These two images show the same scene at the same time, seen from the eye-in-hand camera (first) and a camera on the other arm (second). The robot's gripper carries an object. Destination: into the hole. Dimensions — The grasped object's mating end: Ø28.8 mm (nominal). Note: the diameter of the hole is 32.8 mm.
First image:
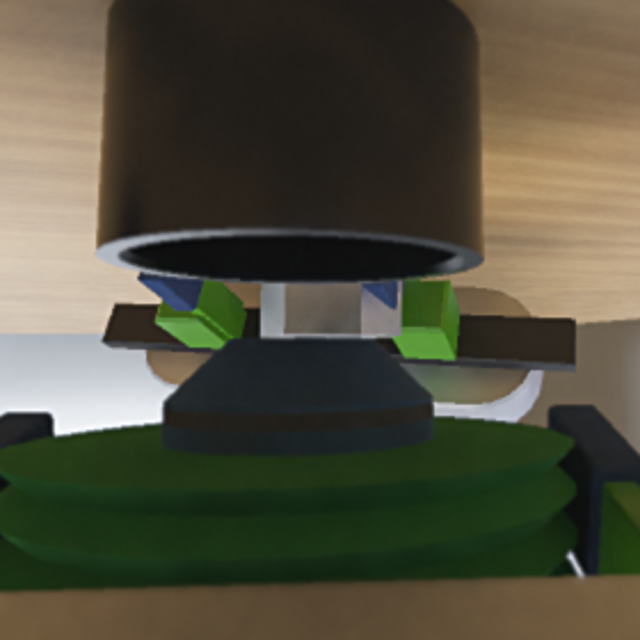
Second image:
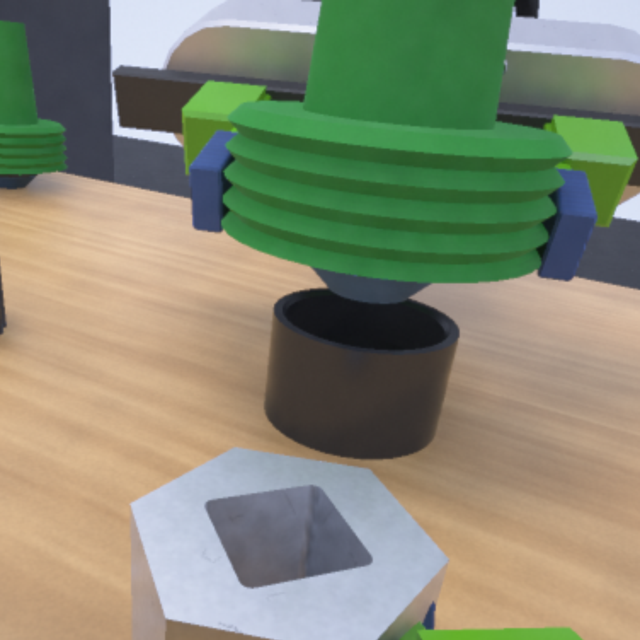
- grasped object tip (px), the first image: (302, 339)
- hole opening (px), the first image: (298, 264)
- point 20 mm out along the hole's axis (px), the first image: (296, 462)
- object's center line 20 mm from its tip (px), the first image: (300, 526)
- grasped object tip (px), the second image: (368, 289)
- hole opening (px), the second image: (365, 316)
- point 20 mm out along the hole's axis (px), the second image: (381, 218)
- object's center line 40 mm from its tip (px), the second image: (407, 53)
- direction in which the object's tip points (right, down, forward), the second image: [-0.08, 0.88, 0.47]
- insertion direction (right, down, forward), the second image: [-0.08, 0.88, 0.47]
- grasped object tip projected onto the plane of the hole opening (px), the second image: (362, 326)
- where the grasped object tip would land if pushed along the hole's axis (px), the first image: (303, 271)
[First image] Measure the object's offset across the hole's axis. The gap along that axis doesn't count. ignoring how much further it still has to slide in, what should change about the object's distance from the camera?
make it closer
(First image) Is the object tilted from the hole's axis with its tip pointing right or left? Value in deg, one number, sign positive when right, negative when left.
0
